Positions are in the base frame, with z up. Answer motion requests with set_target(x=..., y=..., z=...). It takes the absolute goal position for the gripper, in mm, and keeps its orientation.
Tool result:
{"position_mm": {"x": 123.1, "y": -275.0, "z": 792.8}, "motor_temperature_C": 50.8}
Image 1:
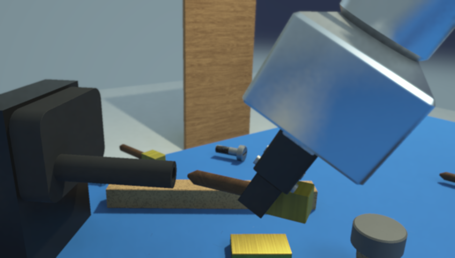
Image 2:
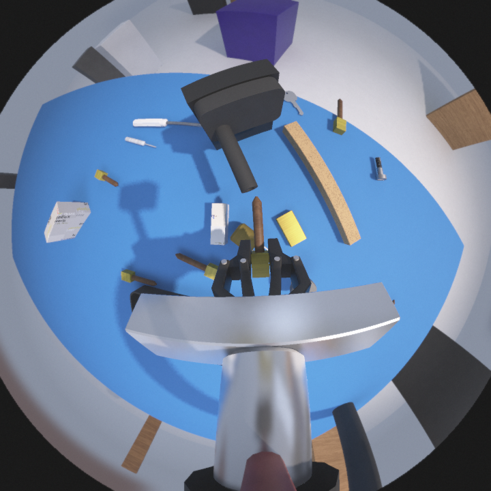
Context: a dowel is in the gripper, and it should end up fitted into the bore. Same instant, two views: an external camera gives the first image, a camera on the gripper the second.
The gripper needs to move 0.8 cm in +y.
set_target(x=123.1, y=-267.0, z=792.8)
